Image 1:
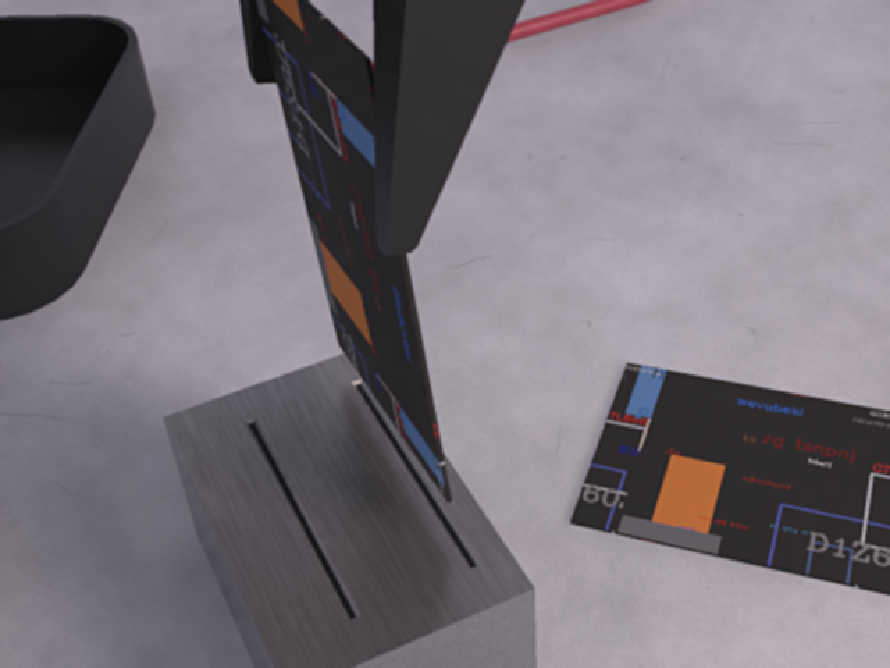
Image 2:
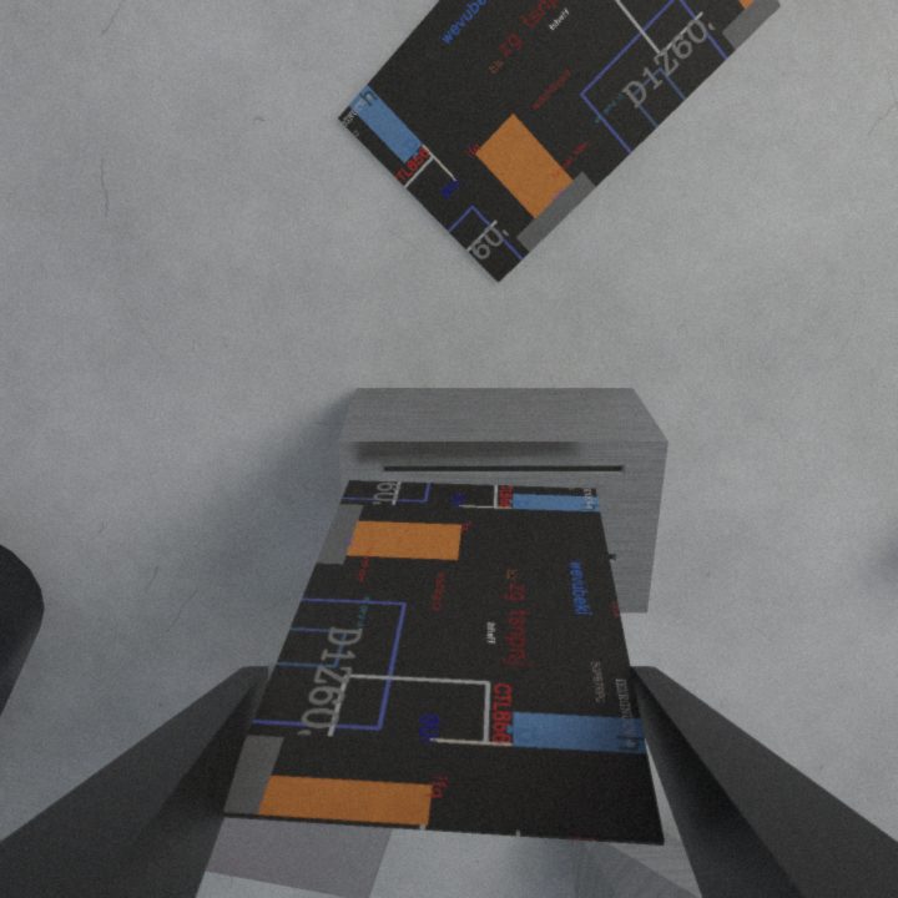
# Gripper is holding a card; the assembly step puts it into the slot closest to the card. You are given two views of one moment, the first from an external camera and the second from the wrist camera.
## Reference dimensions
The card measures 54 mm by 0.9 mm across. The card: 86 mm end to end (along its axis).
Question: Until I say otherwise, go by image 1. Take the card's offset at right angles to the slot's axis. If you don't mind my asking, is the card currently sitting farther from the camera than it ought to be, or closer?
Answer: farther

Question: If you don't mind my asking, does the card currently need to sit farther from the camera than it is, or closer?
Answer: closer

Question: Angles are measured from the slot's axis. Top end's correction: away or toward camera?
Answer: toward

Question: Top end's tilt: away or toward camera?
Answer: away

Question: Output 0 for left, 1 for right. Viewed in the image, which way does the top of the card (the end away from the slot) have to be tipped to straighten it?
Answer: 1

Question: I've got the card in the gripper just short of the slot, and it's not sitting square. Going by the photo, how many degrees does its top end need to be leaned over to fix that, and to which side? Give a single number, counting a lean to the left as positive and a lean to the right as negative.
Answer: -4°

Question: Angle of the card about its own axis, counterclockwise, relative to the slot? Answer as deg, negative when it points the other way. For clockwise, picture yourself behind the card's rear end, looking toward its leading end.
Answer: 0
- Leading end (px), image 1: [390, 417]
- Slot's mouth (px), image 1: [411, 466]
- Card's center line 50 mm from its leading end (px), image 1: [343, 197]
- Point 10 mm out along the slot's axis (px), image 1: [407, 430]
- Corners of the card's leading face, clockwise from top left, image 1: [340, 348], [344, 347], [449, 497], [444, 499]
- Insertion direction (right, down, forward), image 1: [0.05, 0.75, 0.66]
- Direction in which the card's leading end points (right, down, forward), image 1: [0.12, 0.77, 0.62]
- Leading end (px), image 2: [471, 485]
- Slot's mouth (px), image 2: [502, 470]
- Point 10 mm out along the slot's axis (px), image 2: [505, 489]
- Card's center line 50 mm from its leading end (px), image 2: [456, 634]
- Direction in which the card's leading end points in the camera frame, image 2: [0.07, -0.44, 0.90]
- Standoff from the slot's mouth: 7 mm
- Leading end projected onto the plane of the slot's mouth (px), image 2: [470, 471]
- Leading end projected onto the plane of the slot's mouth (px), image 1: [393, 443]

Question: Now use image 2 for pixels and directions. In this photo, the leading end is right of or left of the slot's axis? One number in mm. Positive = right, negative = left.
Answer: -7
